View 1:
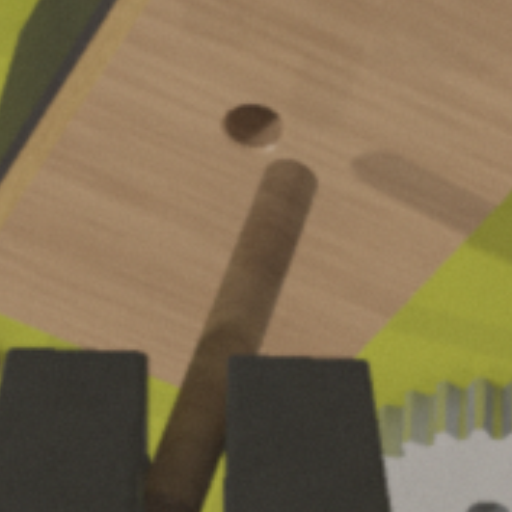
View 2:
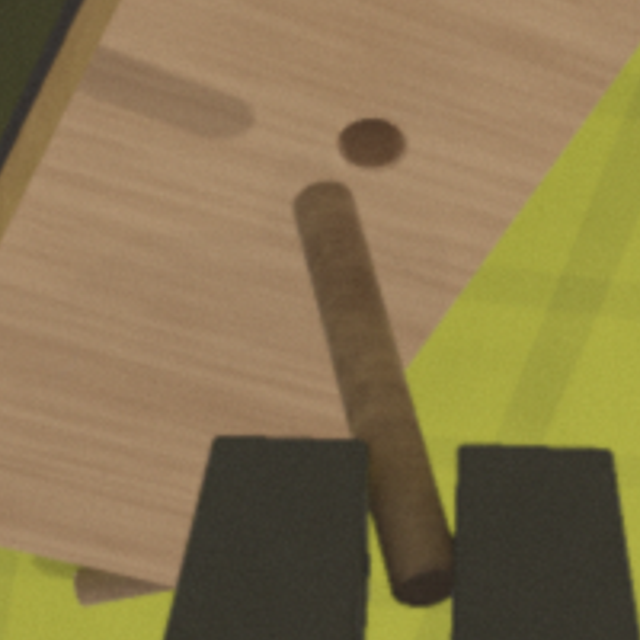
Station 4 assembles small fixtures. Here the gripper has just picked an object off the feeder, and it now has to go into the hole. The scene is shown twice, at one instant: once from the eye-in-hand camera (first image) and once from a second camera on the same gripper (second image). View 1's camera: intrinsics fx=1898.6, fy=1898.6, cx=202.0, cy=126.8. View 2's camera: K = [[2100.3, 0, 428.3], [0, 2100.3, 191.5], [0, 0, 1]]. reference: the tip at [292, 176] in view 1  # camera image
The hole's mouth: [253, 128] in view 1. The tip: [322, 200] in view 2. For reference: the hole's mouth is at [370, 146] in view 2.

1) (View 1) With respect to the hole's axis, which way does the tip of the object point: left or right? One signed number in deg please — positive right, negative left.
9

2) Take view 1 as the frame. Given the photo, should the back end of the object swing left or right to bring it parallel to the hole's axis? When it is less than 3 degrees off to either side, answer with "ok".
right
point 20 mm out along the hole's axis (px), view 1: [225, 312]
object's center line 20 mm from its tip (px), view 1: [222, 363]
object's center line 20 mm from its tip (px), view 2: [380, 412]
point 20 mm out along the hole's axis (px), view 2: [382, 352]
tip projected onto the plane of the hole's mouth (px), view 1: [298, 131]
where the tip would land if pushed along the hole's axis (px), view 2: [320, 149]

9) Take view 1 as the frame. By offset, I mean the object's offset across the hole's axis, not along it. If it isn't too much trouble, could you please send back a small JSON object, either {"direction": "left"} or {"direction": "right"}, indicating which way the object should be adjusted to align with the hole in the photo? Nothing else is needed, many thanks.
{"direction": "left"}

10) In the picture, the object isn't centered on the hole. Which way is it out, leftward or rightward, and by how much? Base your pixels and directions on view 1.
Rightward, 3.6 mm
